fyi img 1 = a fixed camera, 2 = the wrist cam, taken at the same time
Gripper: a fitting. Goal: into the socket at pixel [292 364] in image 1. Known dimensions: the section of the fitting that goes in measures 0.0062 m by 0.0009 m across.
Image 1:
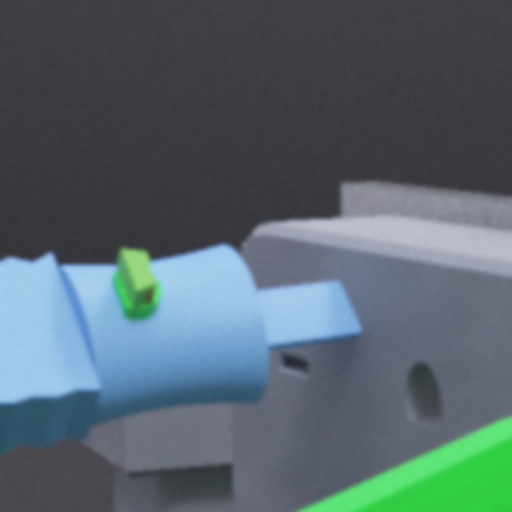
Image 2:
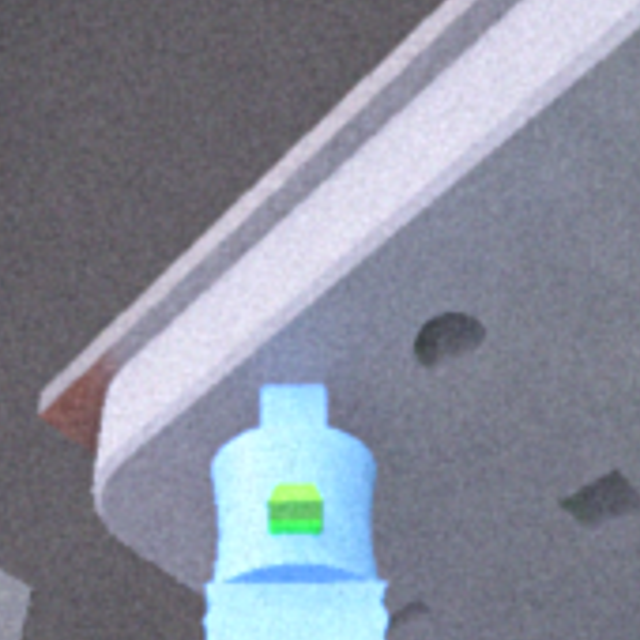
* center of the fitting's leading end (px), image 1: (349, 309)
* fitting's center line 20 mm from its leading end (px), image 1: (142, 336)
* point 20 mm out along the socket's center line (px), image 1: (95, 382)
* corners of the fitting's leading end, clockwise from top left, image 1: (339, 280), (362, 331), (360, 338), (337, 287)
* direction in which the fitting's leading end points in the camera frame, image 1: [0.89, -0.09, 0.45]
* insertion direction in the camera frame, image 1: [0.88, -0.04, 0.47]
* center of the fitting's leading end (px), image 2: (293, 388)
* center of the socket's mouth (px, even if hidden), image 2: (245, 494)
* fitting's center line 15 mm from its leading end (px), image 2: (294, 506)
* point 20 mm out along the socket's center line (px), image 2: (238, 638)
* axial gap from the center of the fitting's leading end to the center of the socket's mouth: 0 mm
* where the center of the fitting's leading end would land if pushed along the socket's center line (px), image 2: (293, 387)
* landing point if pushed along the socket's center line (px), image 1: (352, 309)
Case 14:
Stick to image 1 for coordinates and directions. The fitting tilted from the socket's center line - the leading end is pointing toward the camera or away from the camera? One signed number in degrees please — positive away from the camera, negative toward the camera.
-1
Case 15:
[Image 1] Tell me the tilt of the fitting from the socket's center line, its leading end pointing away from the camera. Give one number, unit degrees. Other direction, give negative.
-1
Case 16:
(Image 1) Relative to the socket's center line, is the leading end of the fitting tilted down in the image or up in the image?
up
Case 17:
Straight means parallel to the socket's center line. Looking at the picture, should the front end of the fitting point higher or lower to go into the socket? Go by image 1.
lower
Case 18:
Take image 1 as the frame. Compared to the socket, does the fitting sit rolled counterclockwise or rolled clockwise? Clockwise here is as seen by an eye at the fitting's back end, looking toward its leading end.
clockwise
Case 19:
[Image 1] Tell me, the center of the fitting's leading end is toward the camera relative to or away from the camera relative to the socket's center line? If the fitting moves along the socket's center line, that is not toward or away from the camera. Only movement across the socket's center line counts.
toward
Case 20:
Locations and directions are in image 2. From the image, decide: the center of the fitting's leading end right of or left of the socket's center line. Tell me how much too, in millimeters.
5 mm right
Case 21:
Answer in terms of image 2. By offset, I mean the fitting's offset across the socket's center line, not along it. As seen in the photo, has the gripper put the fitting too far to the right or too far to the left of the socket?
It has put it too far to the right.
